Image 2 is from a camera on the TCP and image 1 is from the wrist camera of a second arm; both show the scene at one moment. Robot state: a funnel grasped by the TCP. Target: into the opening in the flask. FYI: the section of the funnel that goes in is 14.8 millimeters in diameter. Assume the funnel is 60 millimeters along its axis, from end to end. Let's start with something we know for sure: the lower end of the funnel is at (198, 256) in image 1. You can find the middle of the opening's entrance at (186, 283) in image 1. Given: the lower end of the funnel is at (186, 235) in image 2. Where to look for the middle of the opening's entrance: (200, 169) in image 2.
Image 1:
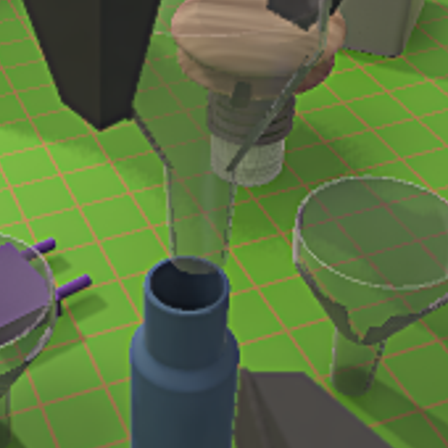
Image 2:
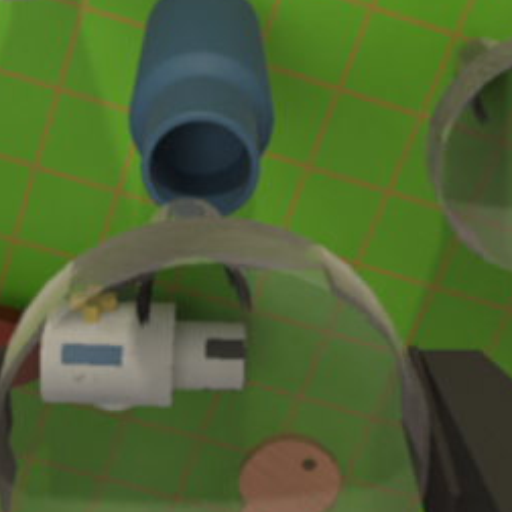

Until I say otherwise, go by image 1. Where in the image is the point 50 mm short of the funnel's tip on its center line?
(203, 36)

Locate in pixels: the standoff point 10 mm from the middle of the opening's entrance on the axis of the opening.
(188, 250)

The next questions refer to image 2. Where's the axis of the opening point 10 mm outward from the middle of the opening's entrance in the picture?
(199, 195)

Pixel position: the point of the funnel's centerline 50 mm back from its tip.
(204, 409)

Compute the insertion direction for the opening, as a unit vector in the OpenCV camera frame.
[0.00, -0.37, 0.93]

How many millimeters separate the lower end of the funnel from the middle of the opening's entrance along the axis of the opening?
13 mm

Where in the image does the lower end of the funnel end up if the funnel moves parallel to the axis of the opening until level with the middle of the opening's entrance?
(188, 198)

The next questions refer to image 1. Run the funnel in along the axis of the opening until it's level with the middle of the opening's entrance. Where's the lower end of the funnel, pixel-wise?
(196, 300)

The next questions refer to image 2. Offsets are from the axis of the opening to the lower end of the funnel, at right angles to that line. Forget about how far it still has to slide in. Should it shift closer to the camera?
Yes

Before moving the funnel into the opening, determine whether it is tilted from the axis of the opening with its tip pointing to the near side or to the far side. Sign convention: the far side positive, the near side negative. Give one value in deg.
5

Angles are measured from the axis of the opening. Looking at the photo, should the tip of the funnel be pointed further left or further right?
It should be pointed further right.

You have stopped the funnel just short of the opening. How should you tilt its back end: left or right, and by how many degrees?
Left, 3°

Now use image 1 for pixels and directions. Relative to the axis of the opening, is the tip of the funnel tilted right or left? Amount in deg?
Right, 1 degree

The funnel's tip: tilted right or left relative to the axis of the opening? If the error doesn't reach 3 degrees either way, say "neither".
neither
